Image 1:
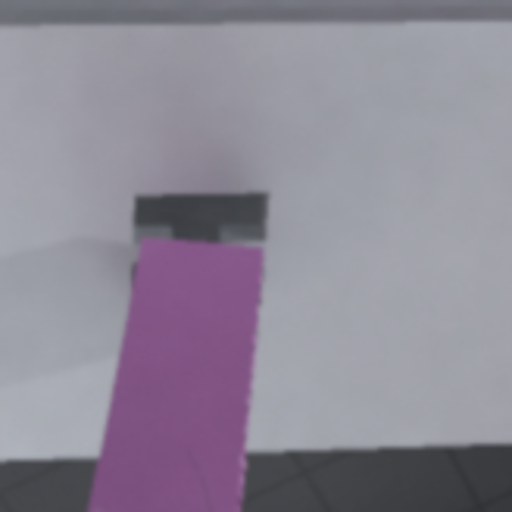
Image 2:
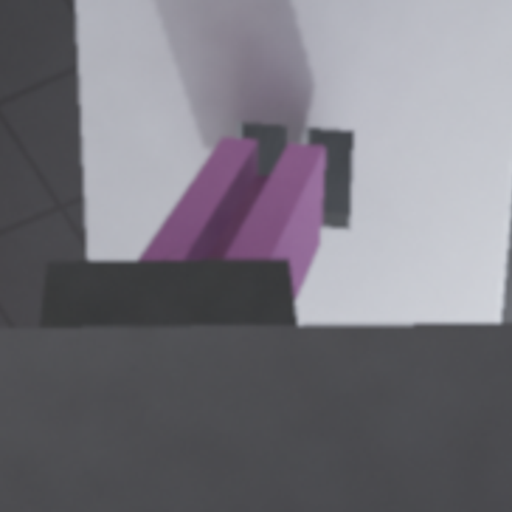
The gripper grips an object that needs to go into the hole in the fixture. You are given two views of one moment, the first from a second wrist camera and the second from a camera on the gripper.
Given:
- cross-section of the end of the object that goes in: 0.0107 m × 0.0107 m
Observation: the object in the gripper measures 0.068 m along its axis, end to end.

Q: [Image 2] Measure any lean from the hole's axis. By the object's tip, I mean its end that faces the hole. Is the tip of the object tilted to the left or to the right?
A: The tip is tilted to the right.
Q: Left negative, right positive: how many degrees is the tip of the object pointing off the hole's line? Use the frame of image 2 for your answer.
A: 6°
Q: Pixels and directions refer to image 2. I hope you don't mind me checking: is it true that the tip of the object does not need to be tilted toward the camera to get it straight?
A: No
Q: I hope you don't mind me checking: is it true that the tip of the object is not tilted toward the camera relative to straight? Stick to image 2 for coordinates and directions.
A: Yes
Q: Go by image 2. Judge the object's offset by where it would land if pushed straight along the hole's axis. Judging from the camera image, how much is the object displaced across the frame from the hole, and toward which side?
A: 2 mm toward the left
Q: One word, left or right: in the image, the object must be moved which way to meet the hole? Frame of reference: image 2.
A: right
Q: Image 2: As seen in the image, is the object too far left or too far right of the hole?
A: Too far left
